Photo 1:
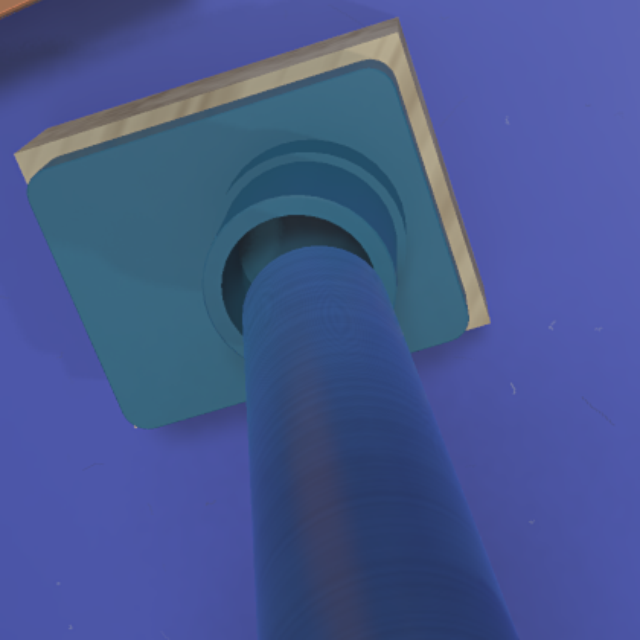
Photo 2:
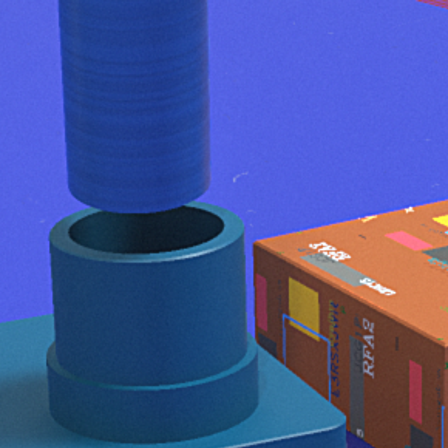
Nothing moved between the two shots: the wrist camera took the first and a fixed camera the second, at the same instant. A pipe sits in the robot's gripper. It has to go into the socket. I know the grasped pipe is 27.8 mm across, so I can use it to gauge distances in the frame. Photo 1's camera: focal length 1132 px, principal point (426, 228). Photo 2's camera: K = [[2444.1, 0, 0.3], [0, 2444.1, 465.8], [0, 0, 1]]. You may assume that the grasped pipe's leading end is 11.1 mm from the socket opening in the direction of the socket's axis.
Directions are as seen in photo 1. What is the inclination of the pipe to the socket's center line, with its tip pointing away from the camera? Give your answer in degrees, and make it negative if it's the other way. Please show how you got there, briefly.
Tip at (316, 315)
50 mm back along its center line: (344, 444)
If it were straight, that would be at (292, 447)
The difference has a component of 10.2 px toward the camera
At about 6.06 px/mm, that's 10.2 / 6.06 = 1.7 mm
Its tail end leans asin(1.7 / 50) = 2° that way, so its tip points away from the camera
So: 2
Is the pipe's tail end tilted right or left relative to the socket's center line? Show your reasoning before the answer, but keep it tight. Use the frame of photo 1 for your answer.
Tip at (316, 315)
50 mm back along its center line: (344, 444)
If it were straight, that would be at (292, 447)
The difference has a component of 49.6 px right
At about 6.81 px/mm, that's 49.6 / 6.81 = 7.3 mm
Its tail end leans asin(7.3 / 50) = 8° that way, so its tip points left
So: Right
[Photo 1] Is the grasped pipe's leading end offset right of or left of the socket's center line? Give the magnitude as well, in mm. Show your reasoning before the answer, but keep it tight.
Tip at (316, 315), socket at (299, 288)
Gap along the axis ≈ 11.1 mm
Pushed straight in, it lands at (320, 294)
Its miss has a component of 22.1 px right
Scale that way ≈ 5.08 px/mm
Offset = 22.1 / 5.08 = 4.4 mm
So: Right, 4.4 mm
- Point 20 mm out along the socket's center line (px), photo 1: (289, 329)
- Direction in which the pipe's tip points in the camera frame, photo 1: [-0.17, -0.31, 0.94]
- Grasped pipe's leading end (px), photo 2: (139, 181)
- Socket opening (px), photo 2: (146, 228)
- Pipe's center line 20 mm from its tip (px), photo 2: (135, 85)
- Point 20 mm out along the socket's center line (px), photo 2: (141, 129)
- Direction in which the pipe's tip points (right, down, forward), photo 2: [0.06, 0.84, 0.54]
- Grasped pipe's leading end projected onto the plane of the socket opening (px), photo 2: (141, 235)
